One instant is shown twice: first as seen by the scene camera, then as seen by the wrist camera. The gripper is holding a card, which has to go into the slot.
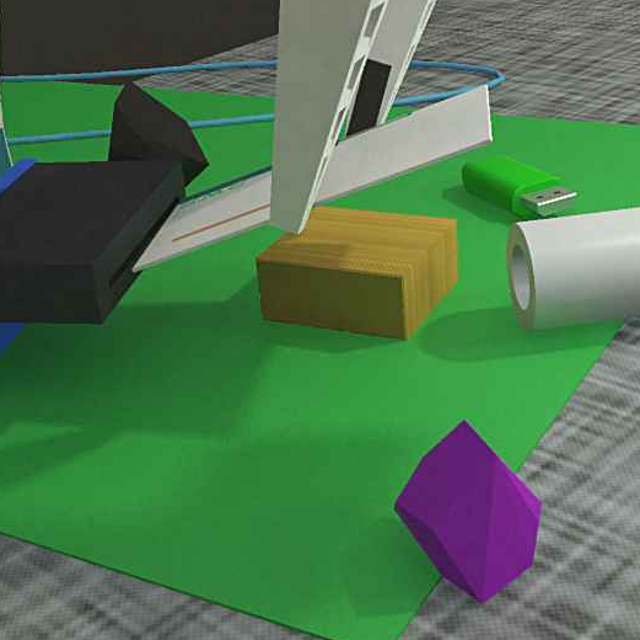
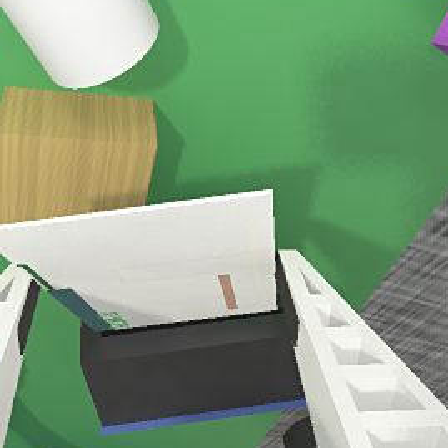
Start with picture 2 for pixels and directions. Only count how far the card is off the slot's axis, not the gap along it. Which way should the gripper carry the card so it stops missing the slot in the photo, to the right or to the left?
It should carry it to the right.
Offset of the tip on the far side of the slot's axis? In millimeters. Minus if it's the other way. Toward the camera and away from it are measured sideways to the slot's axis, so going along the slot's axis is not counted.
0
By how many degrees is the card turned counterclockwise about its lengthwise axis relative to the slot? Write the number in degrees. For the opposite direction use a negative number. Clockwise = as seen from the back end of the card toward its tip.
-3
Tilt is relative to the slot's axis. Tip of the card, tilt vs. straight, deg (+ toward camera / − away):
-18°
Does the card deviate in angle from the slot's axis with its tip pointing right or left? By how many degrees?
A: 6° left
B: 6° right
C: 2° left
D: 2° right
B
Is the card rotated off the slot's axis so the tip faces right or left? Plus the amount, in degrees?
Right, 6°
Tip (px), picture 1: (159, 233)
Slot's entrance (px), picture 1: (146, 238)
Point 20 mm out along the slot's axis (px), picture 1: (223, 238)
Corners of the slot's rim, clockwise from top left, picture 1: (177, 194), (178, 202), (110, 289), (108, 280)
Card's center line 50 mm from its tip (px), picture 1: (344, 164)
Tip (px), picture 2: (185, 319)
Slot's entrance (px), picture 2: (193, 321)
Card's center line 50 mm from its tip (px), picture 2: (156, 269)
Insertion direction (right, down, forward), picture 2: [0.06, 0.74, 0.67]
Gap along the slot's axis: 3 mm
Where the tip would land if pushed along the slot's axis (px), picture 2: (186, 324)
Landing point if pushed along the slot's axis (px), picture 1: (149, 233)
